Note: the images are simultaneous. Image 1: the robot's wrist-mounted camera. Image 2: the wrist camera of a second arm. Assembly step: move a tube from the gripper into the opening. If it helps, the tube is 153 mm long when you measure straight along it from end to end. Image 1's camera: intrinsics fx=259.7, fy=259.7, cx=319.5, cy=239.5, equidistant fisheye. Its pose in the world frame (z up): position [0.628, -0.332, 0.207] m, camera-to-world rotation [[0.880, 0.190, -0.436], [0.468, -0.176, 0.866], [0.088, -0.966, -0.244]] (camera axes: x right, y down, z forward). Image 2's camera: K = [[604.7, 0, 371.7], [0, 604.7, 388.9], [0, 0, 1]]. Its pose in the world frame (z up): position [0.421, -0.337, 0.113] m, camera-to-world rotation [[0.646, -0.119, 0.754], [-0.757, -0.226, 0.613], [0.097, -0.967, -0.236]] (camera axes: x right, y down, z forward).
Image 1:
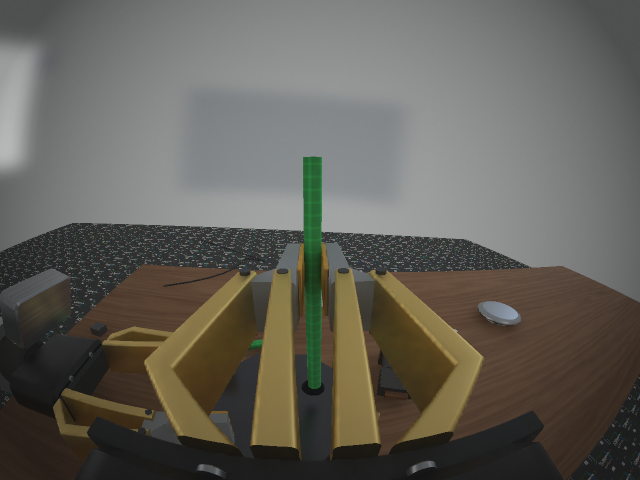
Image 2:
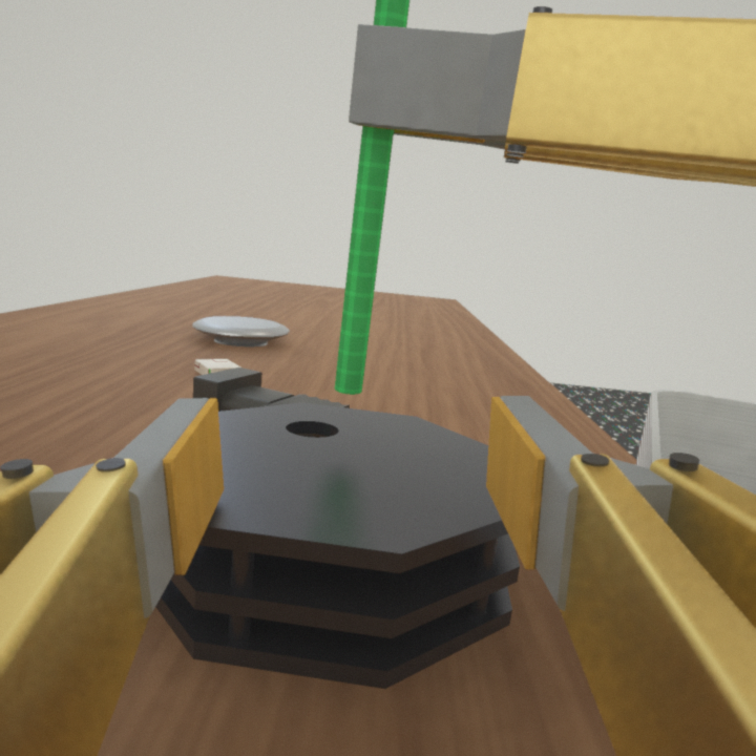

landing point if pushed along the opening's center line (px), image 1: [312, 397]
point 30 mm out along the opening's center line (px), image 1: [316, 360]
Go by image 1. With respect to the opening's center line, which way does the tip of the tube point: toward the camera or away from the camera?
away
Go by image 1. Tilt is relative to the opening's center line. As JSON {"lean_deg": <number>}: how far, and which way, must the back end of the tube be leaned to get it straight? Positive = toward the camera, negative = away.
{"lean_deg": -2.8}
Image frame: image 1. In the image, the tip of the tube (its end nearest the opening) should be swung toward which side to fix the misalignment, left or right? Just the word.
left
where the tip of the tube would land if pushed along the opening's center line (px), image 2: [344, 434]
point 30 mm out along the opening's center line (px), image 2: [318, 344]
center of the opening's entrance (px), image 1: [313, 387]
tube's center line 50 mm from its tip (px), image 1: [313, 331]
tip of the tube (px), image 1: [314, 384]
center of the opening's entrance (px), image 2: [312, 428]
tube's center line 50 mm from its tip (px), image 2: [365, 239]
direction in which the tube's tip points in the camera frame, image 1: [0.00, 0.96, 0.29]
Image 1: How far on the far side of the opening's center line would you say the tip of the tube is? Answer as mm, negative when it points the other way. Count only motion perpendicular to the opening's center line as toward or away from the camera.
-12
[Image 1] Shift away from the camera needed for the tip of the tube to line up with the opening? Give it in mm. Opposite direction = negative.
12
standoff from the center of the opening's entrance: 16 mm
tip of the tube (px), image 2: [348, 389]
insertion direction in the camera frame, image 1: [-0.09, 0.97, 0.24]
